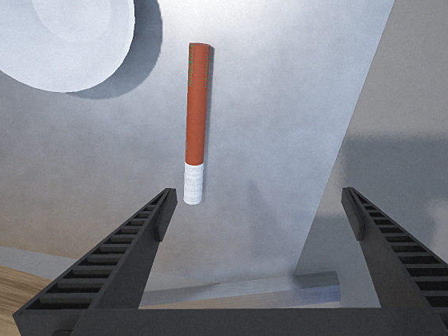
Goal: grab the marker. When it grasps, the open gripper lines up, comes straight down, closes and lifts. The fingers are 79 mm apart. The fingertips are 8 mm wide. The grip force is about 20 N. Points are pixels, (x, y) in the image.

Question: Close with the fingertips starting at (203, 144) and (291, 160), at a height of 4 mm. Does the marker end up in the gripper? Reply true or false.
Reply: false
